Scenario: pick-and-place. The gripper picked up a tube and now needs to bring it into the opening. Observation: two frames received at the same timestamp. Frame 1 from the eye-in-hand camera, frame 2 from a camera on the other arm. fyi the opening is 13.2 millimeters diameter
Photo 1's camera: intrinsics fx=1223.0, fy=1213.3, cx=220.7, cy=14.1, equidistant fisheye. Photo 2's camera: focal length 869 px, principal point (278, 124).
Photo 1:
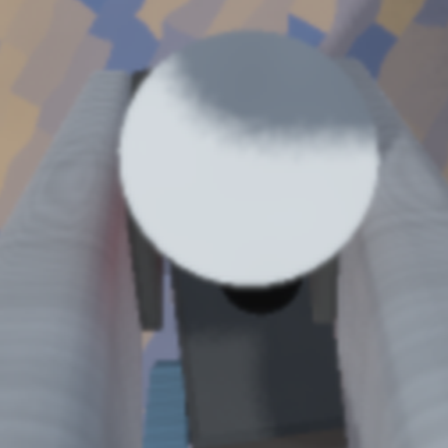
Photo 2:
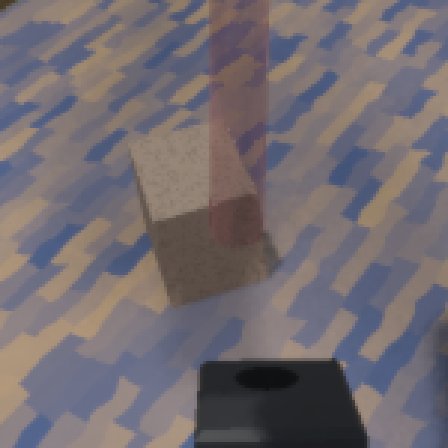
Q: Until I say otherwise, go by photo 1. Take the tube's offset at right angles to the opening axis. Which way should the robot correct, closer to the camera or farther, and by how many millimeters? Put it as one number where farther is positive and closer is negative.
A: +2.4 mm
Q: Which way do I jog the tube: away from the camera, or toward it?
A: away
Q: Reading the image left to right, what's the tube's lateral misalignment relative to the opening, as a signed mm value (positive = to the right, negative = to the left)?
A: -6.0 mm
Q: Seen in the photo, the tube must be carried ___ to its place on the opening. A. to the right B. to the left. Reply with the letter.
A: A
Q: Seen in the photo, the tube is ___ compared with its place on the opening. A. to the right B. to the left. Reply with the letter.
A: B
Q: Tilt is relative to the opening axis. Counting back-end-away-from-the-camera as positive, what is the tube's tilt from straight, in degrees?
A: -16 degrees
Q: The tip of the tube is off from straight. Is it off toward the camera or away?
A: away
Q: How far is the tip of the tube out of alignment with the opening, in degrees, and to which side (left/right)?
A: 2 degrees, left
